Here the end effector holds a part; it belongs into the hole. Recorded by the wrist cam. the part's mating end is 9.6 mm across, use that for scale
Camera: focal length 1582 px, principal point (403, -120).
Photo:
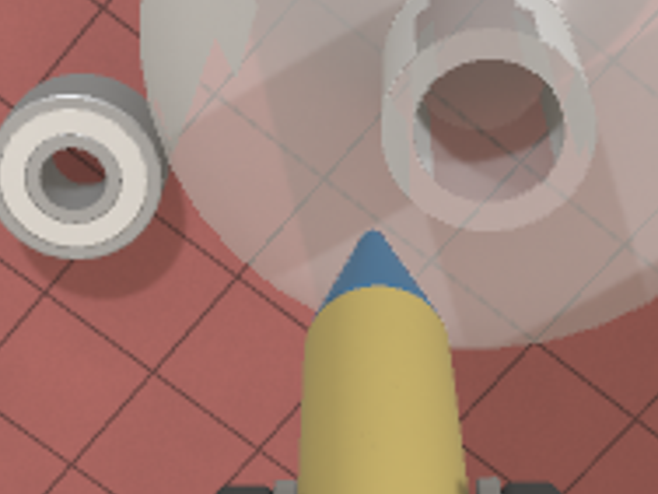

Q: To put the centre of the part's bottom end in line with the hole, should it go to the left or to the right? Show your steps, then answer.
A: Tip at (372, 241), hole at (489, 131)
Gap along the axis ≈ 8.6 mm
Pushed straight in, it lands at (374, 195)
Its miss has a component of 117.8 px to the left
Scale that way ≈ 12.04 px/mm
Offset = 117.8 / 12.04 = 9.8 mm
Answer: Right
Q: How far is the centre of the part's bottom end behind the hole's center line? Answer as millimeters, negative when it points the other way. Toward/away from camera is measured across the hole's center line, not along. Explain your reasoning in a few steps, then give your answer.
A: Tip at (372, 241), hole at (489, 131)
Gap along the axis ≈ 8.6 mm
Pushed straight in, it lands at (374, 195)
Its miss has a component of 58.7 px away from the viewer
Scale that way ≈ 11.25 px/mm
Offset = 58.7 / 11.25 = 5.2 mm
Answer: +5.2
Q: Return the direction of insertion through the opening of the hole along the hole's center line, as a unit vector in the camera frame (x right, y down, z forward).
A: [0.00, -0.23, 0.97]
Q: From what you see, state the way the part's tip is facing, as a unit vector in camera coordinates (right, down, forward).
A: [-0.04, -0.23, 0.97]
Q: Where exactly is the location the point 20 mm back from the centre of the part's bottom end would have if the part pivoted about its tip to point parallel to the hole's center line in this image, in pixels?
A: (367, 377)
